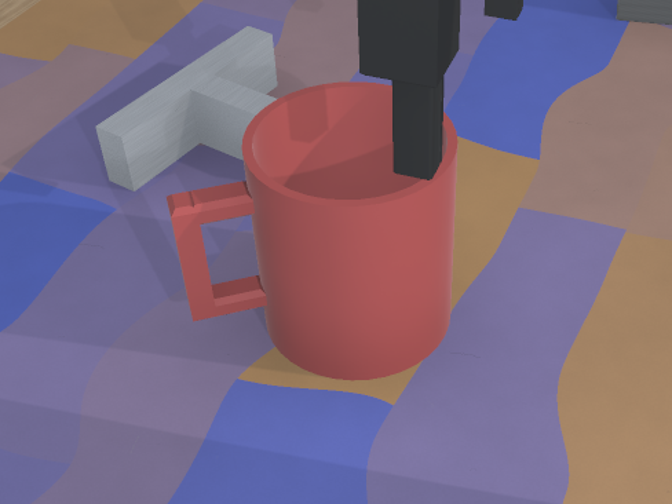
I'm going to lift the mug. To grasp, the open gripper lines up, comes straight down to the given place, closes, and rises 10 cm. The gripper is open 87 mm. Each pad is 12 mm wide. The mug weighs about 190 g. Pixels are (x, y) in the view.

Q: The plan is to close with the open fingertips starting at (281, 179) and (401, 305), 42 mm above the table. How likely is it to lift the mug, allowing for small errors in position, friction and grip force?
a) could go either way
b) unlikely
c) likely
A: c
